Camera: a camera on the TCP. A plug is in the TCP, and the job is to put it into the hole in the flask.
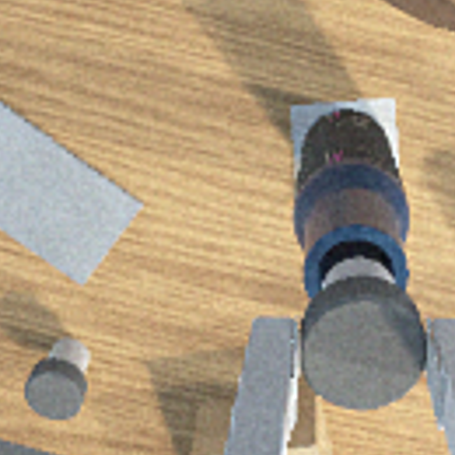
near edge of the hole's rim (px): (352, 239)
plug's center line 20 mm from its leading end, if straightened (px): (361, 329)
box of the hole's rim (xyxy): [316, 238, 394, 311]
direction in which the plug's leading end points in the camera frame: [0.02, -0.27, 0.96]
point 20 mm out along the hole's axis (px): (358, 309)
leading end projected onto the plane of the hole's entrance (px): (357, 275)
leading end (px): (358, 292)
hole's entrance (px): (355, 276)

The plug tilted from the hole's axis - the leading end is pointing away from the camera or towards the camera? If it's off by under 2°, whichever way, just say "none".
none
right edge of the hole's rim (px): (394, 272)

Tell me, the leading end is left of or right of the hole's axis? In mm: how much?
0.3 mm right
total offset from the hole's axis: 0.4 mm
